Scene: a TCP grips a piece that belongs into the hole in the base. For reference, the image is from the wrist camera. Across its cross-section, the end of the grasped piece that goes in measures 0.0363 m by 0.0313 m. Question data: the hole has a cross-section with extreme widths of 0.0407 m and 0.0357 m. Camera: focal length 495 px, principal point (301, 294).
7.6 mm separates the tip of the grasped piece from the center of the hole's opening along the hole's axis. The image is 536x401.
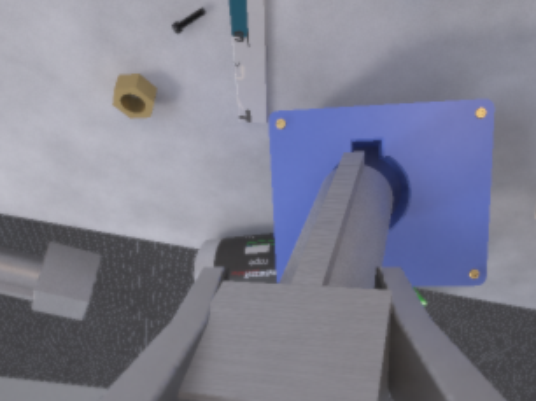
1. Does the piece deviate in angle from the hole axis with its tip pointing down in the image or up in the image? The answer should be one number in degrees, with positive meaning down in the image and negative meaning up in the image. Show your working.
Tip at (355, 199)
50 mm back along its center line: (336, 264)
If it were straight, that would be at (353, 206)
The difference has a component of 59.9 px down in the image
At about 2.97 px/mm, that's 59.9 / 2.97 = 20.2 mm
Its tail end leans asin(20.2 / 50) = 24° that way, so its tip points up in the image
Final answer: -24
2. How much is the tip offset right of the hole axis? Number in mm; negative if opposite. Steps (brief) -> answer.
Tip at (355, 199), hole at (367, 195)
Gap along the axis ≈ 7.6 mm
Pushed straight in, it lands at (355, 198)
Its miss has a component of 11.6 px left
Scale that way ≈ 2.3 px/mm
Offset = 11.6 / 2.3 = 5.0 mm
Final answer: -5.0
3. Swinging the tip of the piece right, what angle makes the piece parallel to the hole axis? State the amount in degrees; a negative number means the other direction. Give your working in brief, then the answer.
Tip at (355, 199)
50 mm back along its center line: (336, 264)
If it were straight, that would be at (353, 206)
The difference has a component of 16.6 px left
At about 2.98 px/mm, that's 16.6 / 2.98 = 5.6 mm
Its tail end leans asin(5.6 / 50) = 6° that way, so its tip points right
Final answer: -6
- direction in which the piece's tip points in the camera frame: [0.22, -0.60, 0.77]
